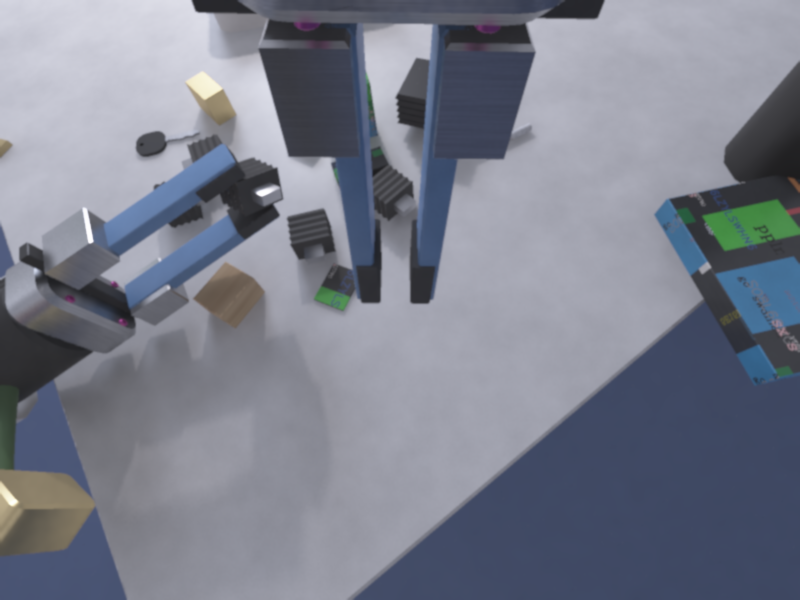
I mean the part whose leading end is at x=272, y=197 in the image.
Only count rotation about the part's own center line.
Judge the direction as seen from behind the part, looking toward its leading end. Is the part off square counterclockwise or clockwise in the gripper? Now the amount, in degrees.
27.5° counterclockwise

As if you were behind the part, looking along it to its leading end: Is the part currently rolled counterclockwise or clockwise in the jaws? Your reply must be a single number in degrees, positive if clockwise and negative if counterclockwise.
-27.5
